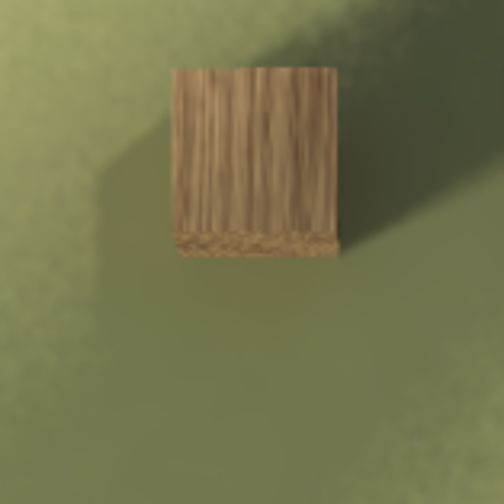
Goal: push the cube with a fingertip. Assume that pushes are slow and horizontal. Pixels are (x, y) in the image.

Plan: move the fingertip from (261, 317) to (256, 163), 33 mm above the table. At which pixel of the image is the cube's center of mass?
(256, 164)

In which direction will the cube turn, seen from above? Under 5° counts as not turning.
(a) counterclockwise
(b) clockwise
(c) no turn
c
